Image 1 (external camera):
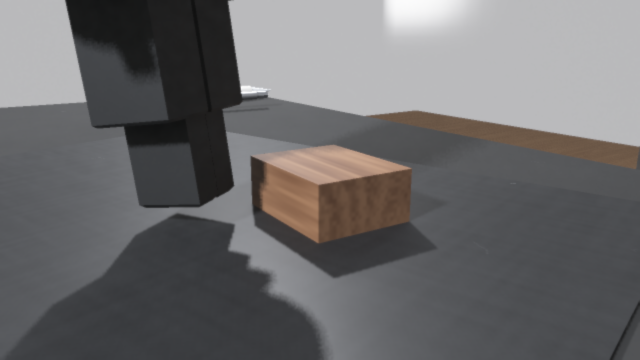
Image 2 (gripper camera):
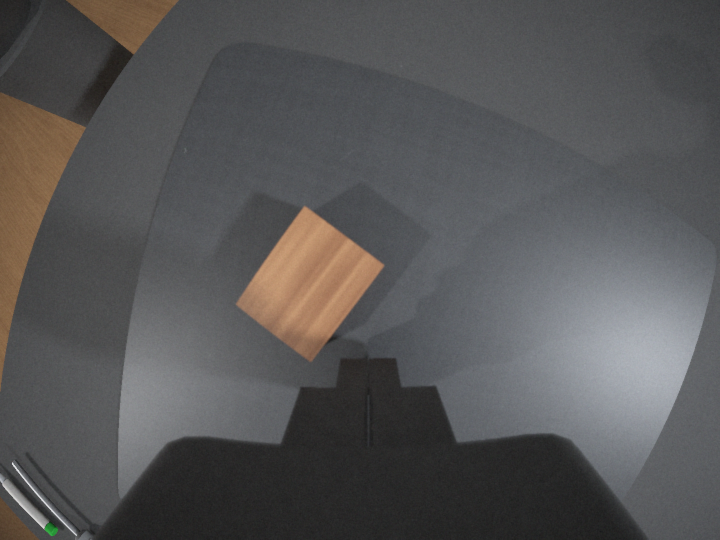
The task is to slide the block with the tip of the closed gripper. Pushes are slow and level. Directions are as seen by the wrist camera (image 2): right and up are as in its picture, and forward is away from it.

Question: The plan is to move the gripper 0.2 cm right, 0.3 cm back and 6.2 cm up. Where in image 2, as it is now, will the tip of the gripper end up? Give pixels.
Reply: (374, 228)

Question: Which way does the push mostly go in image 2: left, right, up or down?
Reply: up

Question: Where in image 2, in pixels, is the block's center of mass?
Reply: (310, 283)

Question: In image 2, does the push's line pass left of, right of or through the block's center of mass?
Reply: Right of it

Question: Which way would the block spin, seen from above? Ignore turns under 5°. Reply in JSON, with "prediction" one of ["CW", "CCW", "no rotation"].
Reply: {"prediction": "CCW"}
